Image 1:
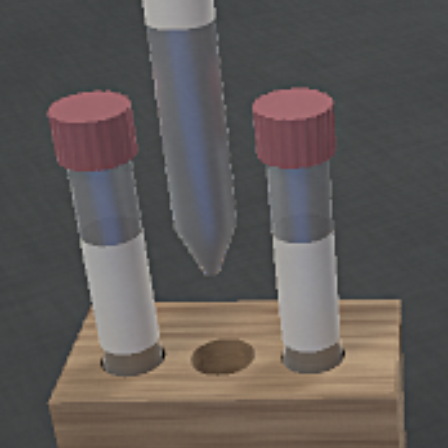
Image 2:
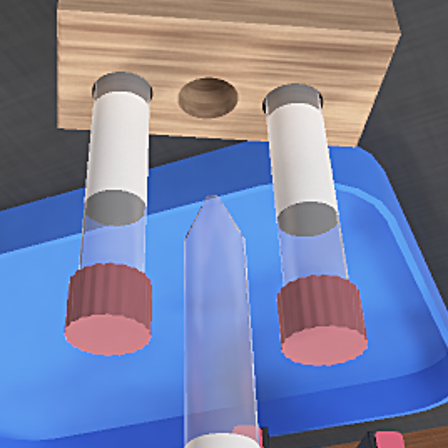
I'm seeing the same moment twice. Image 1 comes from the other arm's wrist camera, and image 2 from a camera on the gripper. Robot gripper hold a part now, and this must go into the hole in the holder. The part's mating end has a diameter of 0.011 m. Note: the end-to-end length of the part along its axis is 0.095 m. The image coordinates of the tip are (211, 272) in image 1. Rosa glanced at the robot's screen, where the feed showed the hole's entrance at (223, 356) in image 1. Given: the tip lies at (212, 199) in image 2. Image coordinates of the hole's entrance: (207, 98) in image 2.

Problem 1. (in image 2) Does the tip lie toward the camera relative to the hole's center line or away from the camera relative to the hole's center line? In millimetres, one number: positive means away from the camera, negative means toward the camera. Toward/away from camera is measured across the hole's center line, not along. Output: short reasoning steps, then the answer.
Image 2: tip at (212, 199), hole at (207, 98)
Image 1: tip at (211, 272), hole at (223, 356)
Let g be the gap along the axis, d the offset away from image 2's camera, and s the offset to the right in image 2
s ≈ 0.2 mm
In image 2 it looks 19.0 mm out along the axis: 0.73 g + 0.68 d = 19.0
In image 1 it looks 15.5 mm out along the axis: 0.82 g - 0.57 d - 0.04 s = 15.5
Solving: g = 22.0 mm, d = 4.4 mm
Answer: 4.4
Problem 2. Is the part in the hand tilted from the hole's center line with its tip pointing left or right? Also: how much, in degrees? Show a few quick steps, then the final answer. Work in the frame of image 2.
Tip at (212, 199)
30 mm back along its center line: (218, 344)
If it were straight, that would be at (218, 348)
The difference has a component of 0.0 px right
At about 6.16 px/mm, that's 0.0 / 6.16 = 0.0 mm
Its rear end leans asin(0.0 / 30) = 0° that way
Answer: 0 degrees
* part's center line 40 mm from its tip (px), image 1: (185, 60)
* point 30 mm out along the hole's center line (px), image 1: (205, 221)
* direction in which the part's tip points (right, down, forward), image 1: [0.02, 0.88, 0.47]
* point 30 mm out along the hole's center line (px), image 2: (212, 222)
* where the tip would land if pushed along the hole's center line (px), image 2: (209, 113)
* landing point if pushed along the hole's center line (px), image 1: (224, 369)
